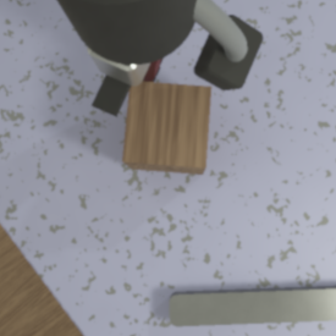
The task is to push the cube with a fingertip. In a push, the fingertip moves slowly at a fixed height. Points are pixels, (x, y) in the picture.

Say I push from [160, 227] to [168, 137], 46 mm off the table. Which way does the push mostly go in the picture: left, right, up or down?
up

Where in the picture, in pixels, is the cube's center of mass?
[169, 131]

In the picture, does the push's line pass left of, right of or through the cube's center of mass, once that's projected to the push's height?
Through it

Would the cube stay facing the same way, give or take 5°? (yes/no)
yes
